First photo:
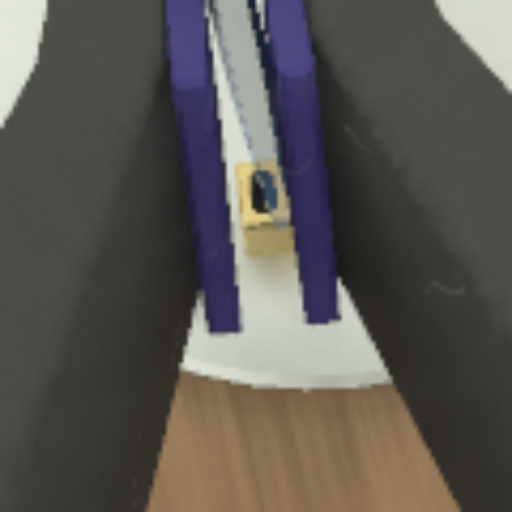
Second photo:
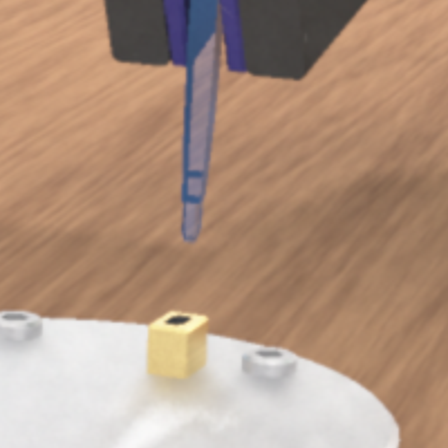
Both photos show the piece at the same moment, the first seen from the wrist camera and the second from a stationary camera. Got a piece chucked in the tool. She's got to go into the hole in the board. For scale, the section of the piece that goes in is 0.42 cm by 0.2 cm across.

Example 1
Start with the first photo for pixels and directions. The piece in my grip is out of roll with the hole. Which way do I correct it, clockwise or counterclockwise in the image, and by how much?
Clockwise, by 12°.
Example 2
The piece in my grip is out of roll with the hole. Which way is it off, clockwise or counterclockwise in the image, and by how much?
Counterclockwise, by 12°.
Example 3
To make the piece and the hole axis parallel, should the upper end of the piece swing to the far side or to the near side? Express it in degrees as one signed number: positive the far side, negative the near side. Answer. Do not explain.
0
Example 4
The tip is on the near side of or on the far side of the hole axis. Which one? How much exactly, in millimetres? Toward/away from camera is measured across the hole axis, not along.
near side, 7.1 mm
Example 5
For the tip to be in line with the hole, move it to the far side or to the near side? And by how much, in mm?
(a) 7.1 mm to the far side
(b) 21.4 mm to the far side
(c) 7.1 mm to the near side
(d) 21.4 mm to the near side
a
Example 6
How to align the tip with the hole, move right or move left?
left
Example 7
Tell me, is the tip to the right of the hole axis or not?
yes
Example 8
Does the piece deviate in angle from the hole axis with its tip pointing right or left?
right
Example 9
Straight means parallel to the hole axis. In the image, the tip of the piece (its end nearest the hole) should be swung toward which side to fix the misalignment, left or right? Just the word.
left
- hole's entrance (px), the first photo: (263, 191)
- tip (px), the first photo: (281, 216)
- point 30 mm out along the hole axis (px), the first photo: (236, 14)
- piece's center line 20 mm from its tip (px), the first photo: (254, 99)
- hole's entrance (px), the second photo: (178, 320)
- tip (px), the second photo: (190, 239)
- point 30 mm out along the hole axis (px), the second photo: (185, 62)
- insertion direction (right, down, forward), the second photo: [-0.07, 0.93, 0.36]
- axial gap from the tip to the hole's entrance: 7.9 mm
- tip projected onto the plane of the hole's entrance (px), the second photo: (188, 304)
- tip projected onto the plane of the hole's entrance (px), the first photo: (287, 258)
